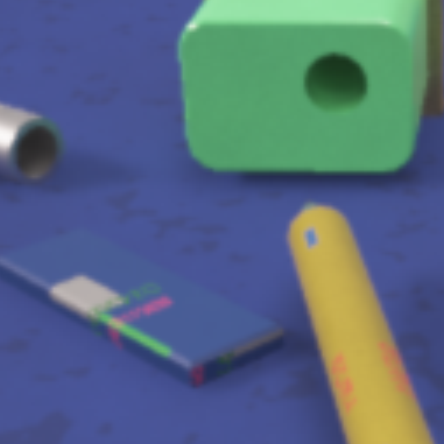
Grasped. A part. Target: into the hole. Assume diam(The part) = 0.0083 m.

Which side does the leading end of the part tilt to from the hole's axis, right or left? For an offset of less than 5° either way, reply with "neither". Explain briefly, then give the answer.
Leading end at (308, 203)
50 mm back along its center line: (368, 378)
If it were straight, that would be at (248, 381)
The difference has a component of 111.7 px right
At about 9.01 px/mm, that's 111.7 / 9.01 = 12.4 mm
Its tail end leans asin(12.4 / 50) = 14° that way, so its leading end points left
Answer: Left
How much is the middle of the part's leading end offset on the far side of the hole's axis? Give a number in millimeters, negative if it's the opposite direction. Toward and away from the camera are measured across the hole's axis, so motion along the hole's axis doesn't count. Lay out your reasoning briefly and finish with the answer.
Leading end at (308, 203), hole at (336, 83)
Gap along the axis ≈ 33.9 mm
Pushed straight in, it lands at (336, 120)
Its miss has a component of 34.3 px farther from the camera
Scale that way ≈ 5.86 px/mm
Offset = 34.3 / 5.86 = 5.9 mm
Answer: 5.9
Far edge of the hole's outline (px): (326, 112)
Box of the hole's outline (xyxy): [304, 53, 367, 113]
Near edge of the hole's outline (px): (346, 55)
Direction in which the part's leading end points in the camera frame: [-0.22, -0.42, 0.88]
